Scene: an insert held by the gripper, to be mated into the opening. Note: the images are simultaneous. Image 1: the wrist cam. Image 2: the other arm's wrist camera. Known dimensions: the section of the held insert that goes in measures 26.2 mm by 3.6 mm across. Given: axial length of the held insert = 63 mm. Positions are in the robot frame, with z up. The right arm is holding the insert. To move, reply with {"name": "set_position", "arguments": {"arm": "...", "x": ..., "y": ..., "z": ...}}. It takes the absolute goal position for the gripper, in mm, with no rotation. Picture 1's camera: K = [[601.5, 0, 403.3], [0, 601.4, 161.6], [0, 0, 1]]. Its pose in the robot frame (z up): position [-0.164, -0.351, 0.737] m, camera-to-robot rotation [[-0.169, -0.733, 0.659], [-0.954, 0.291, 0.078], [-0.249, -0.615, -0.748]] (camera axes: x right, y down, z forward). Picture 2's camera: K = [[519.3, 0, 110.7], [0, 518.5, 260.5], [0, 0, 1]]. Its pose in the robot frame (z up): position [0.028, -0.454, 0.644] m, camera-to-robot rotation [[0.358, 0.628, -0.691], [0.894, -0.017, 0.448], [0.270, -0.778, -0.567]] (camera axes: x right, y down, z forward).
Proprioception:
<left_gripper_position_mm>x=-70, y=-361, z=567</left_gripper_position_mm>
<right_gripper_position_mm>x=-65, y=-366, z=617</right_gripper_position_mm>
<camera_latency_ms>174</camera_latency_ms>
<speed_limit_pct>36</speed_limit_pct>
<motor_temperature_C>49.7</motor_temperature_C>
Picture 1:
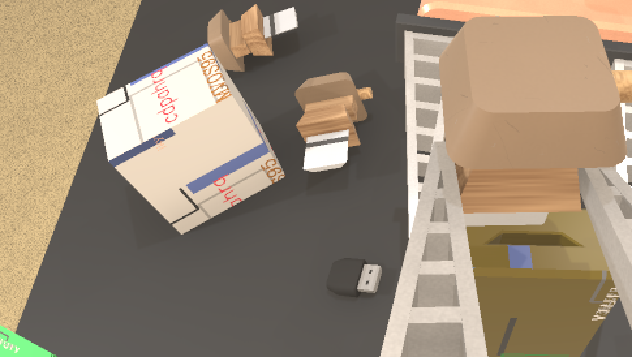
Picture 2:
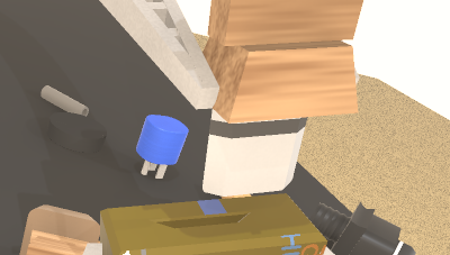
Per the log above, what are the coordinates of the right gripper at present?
x=-65, y=-366, z=617
